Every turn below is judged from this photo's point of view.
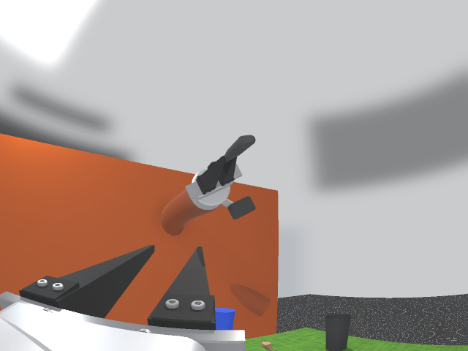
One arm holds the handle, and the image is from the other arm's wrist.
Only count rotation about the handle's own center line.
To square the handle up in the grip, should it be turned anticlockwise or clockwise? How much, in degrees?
14° anticlockwise
